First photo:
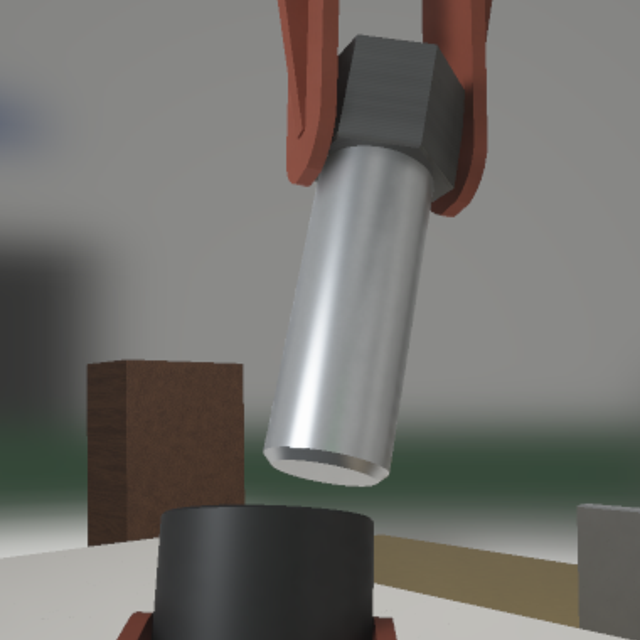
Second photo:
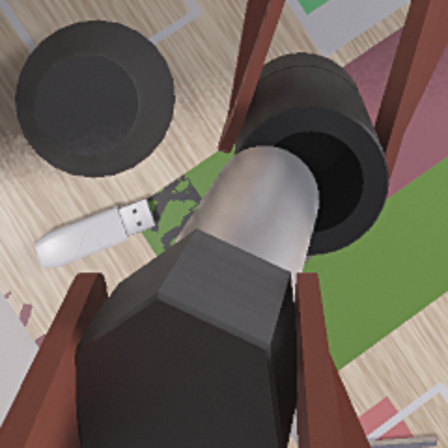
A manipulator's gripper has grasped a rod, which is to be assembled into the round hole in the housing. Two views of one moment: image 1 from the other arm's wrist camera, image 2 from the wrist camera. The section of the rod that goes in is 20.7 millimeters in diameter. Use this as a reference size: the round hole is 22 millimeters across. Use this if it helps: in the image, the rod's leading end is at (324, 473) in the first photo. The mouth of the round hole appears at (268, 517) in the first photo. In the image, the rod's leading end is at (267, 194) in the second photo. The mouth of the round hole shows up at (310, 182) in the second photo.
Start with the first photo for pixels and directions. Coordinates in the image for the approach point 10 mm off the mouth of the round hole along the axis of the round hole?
(271, 454)

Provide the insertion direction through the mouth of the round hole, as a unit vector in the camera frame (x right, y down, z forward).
[-0.02, 0.96, -0.26]

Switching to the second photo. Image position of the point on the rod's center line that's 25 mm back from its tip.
(246, 242)

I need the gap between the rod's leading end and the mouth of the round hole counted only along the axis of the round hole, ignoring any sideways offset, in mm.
8

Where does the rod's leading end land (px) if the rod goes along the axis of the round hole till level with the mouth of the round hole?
(267, 180)

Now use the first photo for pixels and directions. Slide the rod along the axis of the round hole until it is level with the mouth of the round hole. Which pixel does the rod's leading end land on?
(323, 521)

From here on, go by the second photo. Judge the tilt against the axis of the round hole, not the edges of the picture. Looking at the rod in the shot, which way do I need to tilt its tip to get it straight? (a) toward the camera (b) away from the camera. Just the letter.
a

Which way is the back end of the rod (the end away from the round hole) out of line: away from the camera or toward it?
Toward it

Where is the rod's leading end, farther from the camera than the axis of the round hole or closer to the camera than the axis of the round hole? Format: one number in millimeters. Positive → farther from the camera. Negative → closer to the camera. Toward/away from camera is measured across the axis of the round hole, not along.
-1

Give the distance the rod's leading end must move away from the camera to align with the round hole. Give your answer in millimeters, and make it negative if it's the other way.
+1

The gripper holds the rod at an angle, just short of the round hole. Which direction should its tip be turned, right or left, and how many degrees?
Left, 8 degrees

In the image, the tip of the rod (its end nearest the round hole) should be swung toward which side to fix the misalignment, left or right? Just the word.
left

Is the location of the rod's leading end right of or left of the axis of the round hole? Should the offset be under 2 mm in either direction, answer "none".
left
